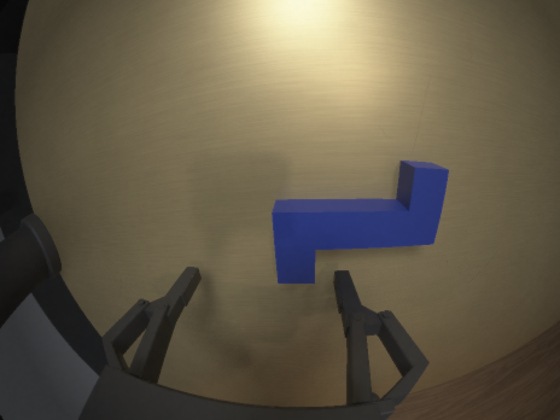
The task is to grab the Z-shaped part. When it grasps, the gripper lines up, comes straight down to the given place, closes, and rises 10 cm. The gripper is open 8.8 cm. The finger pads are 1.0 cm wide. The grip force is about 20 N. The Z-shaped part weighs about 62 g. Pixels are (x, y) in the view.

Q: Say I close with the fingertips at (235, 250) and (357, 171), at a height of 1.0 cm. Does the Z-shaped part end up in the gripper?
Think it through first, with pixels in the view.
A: Way in: clear.
The fingers overlap it by 1.1 cm from their tips.
They meet a corner or a slope.
That's too steep for friction to hold.
Answer: No.
